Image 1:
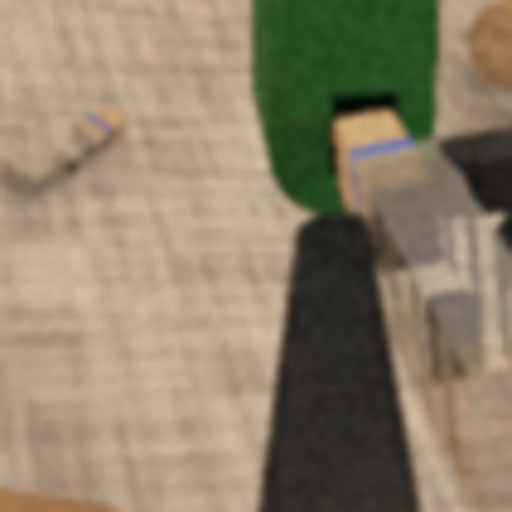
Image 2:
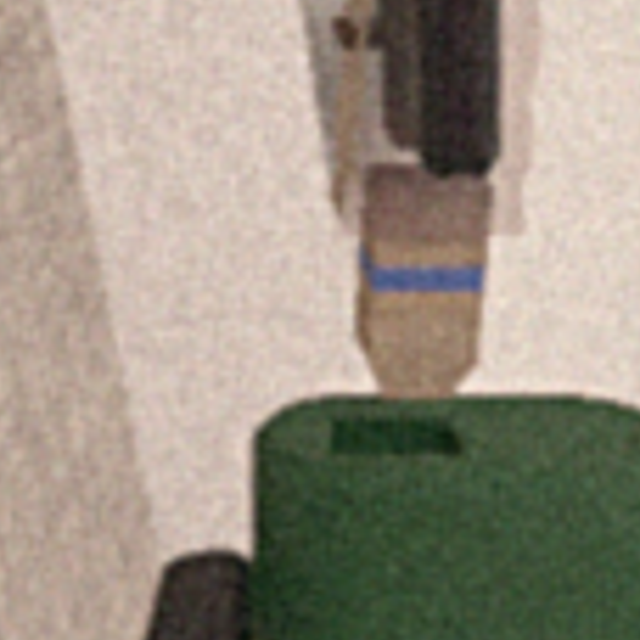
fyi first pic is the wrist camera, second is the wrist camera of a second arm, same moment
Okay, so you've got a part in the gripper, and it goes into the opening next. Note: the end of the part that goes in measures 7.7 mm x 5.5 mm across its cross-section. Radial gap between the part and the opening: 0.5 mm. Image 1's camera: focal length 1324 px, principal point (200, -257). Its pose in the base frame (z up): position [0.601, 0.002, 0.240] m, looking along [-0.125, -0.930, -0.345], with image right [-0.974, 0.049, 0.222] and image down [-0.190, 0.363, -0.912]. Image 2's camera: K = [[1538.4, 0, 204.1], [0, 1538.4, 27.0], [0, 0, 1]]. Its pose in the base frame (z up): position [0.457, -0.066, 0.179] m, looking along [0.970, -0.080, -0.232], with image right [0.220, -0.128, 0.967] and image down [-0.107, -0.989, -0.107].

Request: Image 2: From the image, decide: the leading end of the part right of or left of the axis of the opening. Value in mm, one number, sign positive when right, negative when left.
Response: 1
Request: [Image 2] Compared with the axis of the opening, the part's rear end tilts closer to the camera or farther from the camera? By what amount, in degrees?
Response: 4° closer
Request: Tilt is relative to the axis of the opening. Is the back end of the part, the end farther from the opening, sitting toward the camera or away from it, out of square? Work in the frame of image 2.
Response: Toward the camera
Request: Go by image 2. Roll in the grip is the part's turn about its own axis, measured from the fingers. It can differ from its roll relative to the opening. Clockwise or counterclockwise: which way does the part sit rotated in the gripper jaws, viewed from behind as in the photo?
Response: Counterclockwise
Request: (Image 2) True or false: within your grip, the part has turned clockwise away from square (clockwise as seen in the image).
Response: False
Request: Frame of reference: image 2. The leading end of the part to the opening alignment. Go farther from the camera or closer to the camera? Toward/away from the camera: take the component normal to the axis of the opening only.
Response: Closer
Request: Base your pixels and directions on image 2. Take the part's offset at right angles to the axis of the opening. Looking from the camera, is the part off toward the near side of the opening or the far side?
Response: Far side
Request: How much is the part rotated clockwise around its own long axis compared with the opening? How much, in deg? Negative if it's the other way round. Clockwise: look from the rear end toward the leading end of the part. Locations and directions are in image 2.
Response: -6
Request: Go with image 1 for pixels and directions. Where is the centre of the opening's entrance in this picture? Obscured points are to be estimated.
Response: (365, 135)
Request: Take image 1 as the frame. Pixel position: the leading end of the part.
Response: (357, 138)
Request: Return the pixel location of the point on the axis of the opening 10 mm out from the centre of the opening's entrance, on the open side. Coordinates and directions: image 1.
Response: (387, 193)
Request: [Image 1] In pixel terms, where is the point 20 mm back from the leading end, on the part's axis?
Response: (425, 256)
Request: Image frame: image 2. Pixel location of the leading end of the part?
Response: (411, 389)
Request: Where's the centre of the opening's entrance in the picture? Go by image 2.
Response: (393, 434)
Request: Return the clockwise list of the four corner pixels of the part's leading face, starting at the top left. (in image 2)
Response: (373, 379), (437, 379), (449, 399), (384, 399)
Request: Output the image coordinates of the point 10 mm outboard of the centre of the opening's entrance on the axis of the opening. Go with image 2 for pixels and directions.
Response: (395, 294)
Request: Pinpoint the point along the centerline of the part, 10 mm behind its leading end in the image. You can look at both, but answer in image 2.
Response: (421, 254)
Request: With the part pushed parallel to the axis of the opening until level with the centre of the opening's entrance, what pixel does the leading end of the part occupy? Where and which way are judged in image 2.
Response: (410, 426)
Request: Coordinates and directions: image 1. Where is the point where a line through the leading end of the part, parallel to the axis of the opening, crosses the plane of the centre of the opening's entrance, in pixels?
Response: (352, 123)
